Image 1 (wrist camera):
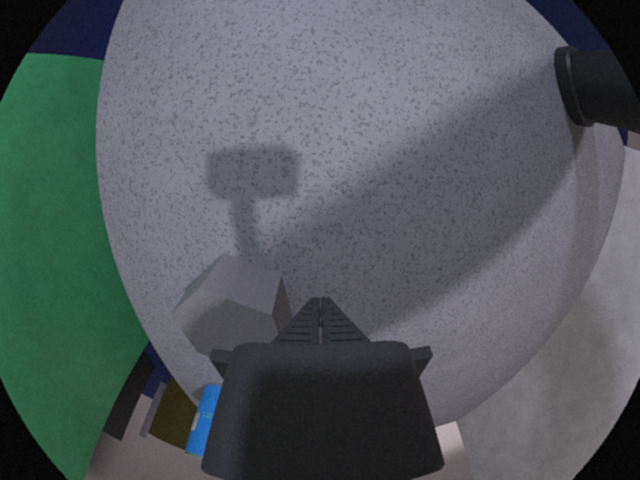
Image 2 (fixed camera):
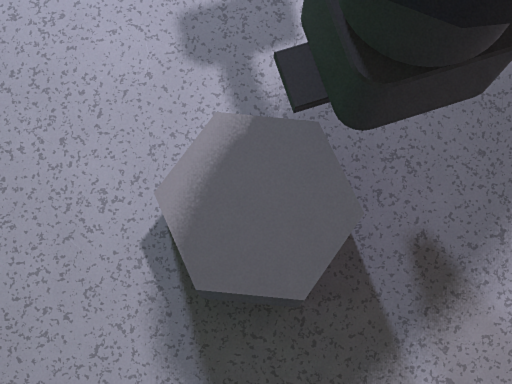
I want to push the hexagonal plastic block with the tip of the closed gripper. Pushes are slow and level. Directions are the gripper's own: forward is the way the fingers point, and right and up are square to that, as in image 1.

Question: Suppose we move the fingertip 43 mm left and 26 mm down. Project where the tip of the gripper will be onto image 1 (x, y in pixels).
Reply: [255, 328]

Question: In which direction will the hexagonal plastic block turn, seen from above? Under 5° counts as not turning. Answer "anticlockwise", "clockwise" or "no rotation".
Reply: no rotation

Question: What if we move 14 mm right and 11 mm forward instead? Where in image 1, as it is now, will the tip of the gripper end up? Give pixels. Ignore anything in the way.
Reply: [342, 287]

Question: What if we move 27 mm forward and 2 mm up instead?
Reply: [319, 270]
